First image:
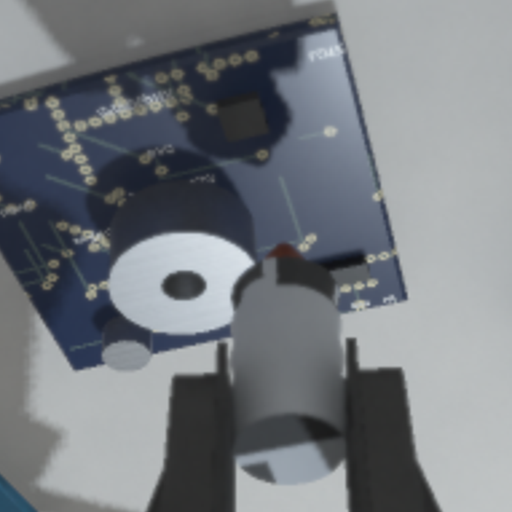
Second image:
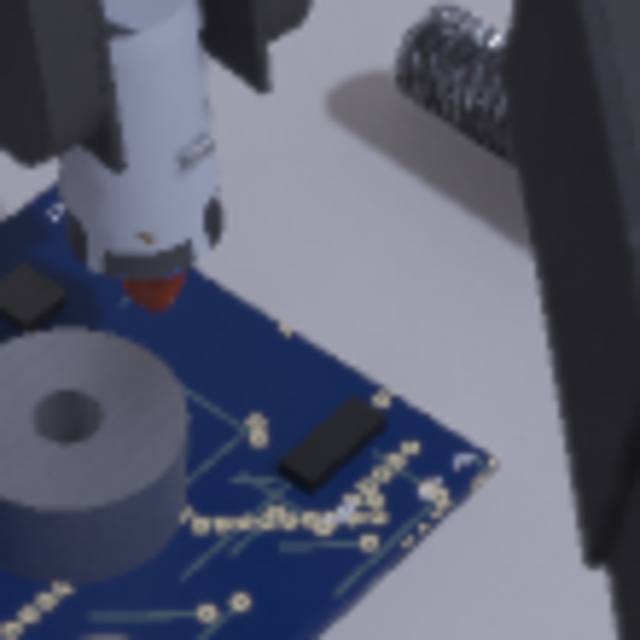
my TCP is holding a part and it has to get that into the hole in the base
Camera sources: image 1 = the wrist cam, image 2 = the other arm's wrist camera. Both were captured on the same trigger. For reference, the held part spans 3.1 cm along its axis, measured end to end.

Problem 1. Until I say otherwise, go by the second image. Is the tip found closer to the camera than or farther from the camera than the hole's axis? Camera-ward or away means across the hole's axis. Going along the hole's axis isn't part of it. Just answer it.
Farther
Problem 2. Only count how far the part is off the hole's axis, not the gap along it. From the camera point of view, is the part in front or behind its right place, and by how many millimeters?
Behind, 12 mm
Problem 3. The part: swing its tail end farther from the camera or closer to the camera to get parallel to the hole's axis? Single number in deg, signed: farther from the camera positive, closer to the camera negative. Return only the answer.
-3
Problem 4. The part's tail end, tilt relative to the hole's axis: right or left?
Left
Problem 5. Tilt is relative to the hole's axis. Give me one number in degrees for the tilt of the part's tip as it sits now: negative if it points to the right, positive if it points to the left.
-6°
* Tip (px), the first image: x=283, y=250
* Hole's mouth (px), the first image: x=183, y=285
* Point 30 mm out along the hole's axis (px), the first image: x=190, y=491
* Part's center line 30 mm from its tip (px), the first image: x=289, y=442
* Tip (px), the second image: x=156, y=301
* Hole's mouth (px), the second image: x=67, y=416
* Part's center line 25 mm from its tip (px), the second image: x=121, y=56
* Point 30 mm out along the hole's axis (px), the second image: x=55, y=129
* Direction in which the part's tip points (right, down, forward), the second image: [0.14, 0.79, 0.60]
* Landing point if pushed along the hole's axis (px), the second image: x=156, y=306
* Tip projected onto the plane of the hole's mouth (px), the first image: x=283, y=247
